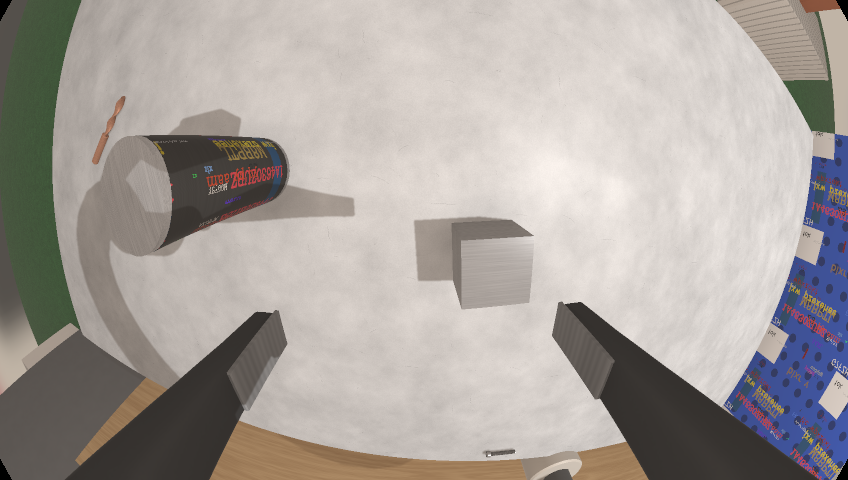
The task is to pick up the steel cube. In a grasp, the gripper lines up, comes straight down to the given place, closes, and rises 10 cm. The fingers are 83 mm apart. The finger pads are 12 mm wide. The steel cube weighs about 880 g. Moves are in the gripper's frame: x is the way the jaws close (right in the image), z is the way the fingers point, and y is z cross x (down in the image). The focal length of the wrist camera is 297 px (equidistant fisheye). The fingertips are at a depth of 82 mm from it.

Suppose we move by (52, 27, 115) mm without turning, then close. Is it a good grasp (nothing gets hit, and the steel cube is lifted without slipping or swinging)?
Yes.

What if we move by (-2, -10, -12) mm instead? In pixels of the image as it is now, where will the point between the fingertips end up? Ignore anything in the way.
(410, 324)

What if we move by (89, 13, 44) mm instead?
(596, 286)
